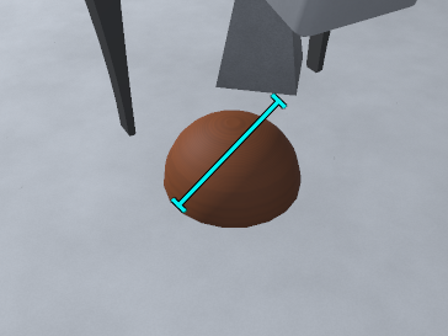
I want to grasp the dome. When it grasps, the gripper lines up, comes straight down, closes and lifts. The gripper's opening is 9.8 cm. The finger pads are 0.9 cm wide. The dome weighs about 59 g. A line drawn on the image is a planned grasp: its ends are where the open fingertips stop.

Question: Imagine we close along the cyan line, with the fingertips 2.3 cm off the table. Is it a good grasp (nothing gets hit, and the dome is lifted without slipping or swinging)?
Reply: No
